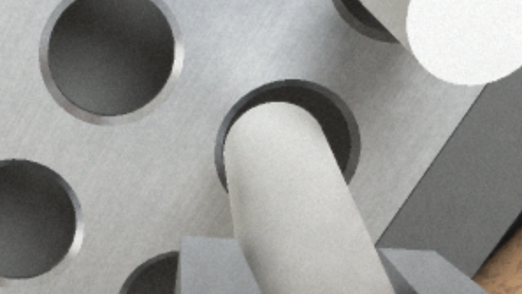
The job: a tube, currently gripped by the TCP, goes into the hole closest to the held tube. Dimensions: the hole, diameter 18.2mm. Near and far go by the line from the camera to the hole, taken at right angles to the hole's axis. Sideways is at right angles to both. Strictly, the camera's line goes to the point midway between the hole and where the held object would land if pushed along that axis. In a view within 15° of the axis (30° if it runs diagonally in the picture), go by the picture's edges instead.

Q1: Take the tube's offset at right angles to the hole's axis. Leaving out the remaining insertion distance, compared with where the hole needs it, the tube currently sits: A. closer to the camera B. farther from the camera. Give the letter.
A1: A

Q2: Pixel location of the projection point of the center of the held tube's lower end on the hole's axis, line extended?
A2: (287, 151)

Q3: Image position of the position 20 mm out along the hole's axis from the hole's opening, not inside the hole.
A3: (301, 188)

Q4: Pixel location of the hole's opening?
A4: (286, 150)

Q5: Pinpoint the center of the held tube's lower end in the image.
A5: (273, 150)

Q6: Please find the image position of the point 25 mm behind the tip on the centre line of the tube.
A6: (287, 198)

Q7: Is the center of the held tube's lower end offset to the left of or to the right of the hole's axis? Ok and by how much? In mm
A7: Left, 2 mm

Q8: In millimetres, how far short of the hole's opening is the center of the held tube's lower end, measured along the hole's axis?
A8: 0 mm

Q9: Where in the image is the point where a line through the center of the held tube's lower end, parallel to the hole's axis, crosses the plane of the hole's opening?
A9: (273, 149)

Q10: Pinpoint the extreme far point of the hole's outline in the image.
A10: (306, 207)

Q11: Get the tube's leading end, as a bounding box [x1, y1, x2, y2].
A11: [228, 105, 319, 193]

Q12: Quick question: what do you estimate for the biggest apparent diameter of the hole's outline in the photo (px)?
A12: 131 px

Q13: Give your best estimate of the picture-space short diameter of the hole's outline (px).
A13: 121 px
